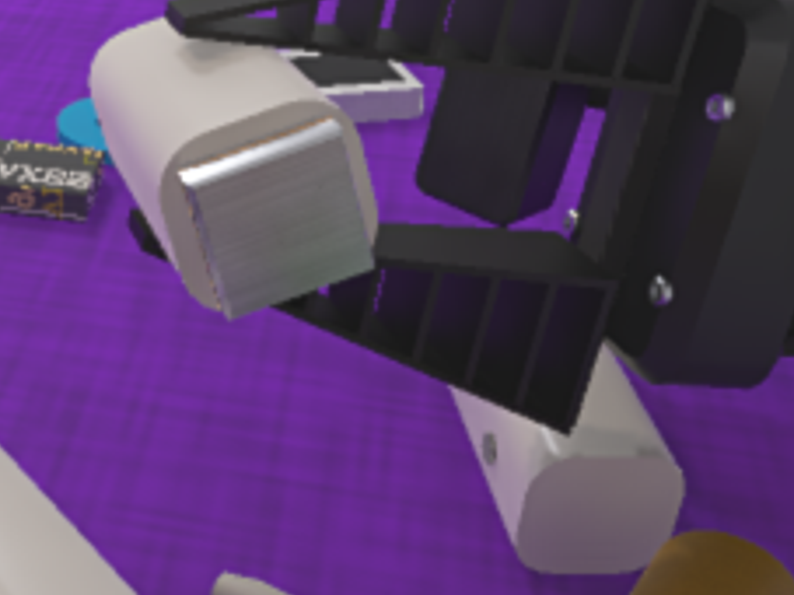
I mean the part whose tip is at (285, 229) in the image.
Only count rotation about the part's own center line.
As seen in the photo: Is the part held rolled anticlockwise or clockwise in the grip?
anticlockwise

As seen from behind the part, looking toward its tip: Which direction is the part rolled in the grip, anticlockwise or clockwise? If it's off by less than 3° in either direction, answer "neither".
clockwise
